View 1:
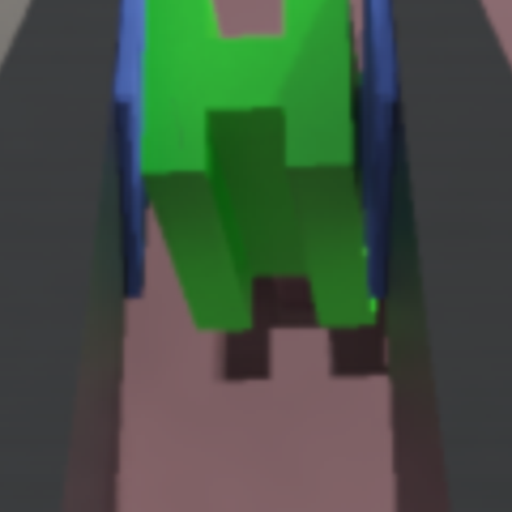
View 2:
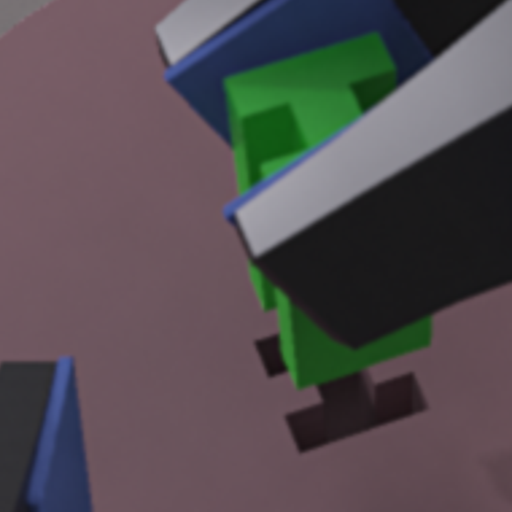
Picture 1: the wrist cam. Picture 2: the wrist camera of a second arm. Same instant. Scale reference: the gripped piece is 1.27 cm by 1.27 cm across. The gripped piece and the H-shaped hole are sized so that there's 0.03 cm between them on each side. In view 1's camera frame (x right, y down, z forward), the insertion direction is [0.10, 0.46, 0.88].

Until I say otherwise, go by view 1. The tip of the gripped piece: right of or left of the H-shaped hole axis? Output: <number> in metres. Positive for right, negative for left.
-0.0001
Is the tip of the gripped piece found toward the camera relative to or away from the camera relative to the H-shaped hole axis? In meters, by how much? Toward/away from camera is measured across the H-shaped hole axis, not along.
toward, 0.0002 m
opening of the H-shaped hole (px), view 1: (298, 295)
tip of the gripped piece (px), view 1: (285, 243)
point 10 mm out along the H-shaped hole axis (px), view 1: (287, 247)
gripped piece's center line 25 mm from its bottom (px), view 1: (250, 95)
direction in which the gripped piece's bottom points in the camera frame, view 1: [0.10, 0.46, 0.88]
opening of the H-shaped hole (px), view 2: (340, 374)
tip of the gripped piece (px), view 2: (340, 311)
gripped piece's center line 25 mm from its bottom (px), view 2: (330, 142)
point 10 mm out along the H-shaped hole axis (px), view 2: (337, 320)
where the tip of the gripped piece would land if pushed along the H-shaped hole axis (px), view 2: (343, 374)
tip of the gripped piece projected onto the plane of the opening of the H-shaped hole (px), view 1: (298, 298)
